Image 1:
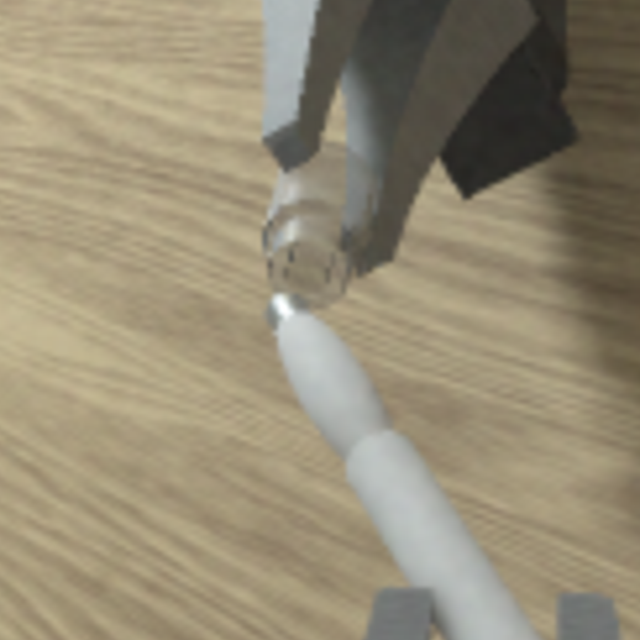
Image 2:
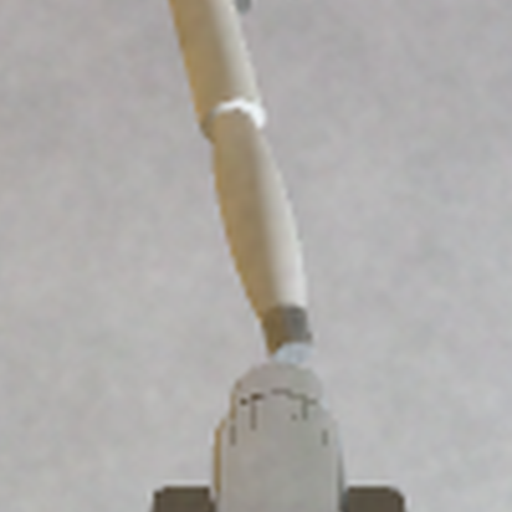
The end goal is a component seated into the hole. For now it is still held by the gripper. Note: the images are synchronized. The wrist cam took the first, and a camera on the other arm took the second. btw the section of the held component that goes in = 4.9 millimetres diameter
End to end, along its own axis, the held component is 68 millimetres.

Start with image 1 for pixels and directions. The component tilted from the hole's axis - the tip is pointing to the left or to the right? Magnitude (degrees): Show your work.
Tip at [284, 309]
50 mm back along its center line: [445, 565]
If it were straight, that would be at [221, 587]
The difference has a component of 214.5 px to the right
At about 10.87 px/mm, that's 214.5 / 10.87 = 19.7 mm
Its tail end leans asin(19.7 / 50) = 23° that way, so its tip points to the left
Answer: 23° left
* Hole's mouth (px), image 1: [308, 275]
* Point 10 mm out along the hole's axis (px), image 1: [298, 318]
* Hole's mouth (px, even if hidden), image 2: [278, 400]
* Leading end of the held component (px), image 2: [292, 354]
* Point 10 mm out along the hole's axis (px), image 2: [279, 342]
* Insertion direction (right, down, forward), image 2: [0.01, 0.61, -0.79]
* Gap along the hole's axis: 9.2 mm
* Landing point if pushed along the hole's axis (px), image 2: [293, 408]
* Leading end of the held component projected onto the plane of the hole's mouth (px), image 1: [293, 269]

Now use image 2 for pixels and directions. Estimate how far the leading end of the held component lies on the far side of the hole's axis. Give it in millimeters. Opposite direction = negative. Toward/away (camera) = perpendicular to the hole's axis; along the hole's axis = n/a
+1.1
